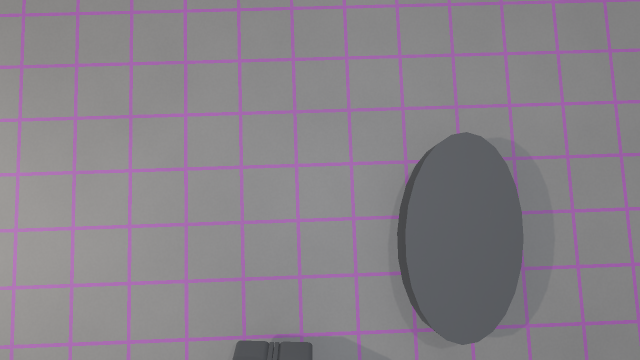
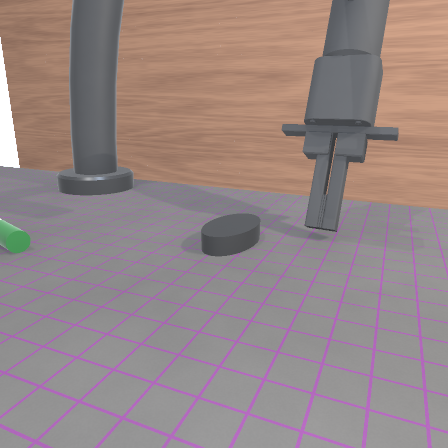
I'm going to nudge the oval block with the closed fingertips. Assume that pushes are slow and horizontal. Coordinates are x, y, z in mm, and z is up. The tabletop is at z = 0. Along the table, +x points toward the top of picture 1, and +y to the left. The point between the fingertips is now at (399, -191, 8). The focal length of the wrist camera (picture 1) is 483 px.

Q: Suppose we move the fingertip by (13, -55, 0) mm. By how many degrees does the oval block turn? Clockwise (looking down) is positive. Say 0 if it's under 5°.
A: -27

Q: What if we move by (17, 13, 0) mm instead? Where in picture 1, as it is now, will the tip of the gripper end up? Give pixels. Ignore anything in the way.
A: (233, 302)
